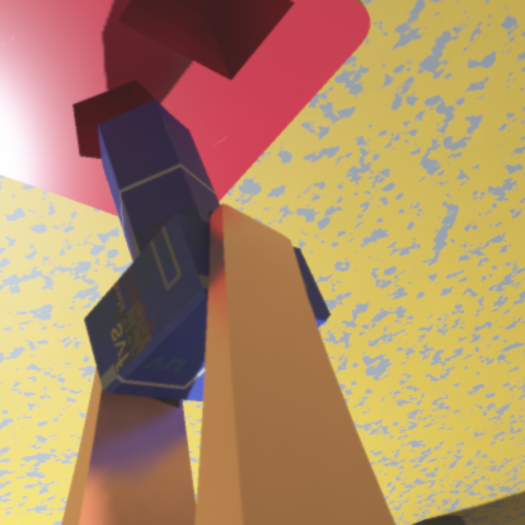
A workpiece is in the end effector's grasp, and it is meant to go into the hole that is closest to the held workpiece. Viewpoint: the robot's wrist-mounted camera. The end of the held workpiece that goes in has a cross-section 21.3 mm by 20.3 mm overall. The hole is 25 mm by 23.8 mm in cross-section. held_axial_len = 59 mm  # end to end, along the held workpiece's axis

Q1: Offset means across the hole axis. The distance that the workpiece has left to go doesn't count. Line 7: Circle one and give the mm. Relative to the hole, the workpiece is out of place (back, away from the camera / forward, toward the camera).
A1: Forward, toward the camera, 5 mm

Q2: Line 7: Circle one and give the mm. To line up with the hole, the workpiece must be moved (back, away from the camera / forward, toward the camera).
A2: Back, away from the camera, 5 mm

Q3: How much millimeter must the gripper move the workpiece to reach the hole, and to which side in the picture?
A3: 3 mm to the left

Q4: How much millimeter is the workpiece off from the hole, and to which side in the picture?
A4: 3 mm to the right

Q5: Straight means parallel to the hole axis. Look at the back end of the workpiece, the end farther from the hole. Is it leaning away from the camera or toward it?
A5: Away

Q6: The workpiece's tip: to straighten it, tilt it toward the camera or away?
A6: Away, by 4.9°.

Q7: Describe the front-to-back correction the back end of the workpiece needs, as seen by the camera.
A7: Leaning toward the camera

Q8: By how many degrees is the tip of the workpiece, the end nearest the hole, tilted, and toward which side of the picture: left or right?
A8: 4.8° to the left

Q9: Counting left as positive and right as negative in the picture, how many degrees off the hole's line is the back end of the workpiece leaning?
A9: -4.8°
